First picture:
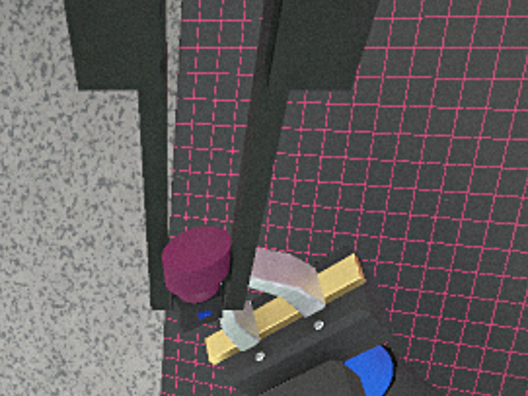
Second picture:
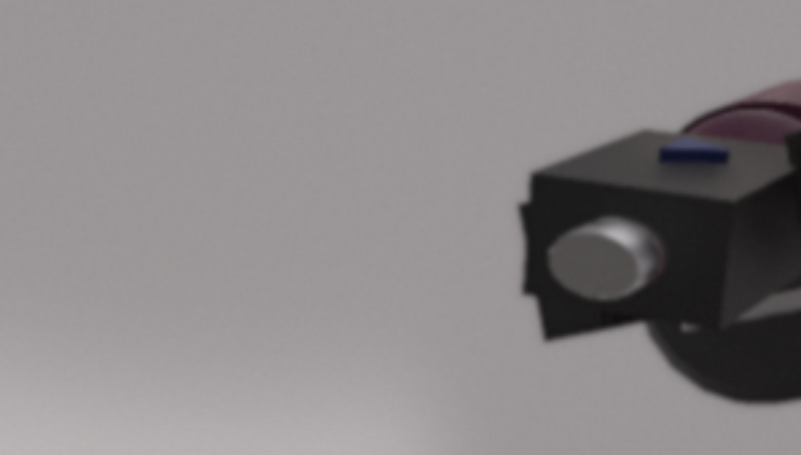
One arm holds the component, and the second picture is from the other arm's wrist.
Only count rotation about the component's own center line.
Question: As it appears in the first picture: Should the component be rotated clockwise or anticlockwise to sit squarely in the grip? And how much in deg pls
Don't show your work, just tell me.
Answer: clockwise, 21°

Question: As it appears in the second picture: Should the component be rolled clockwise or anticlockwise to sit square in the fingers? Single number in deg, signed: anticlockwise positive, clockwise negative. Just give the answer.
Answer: 21

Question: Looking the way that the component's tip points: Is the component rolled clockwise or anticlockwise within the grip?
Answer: anticlockwise
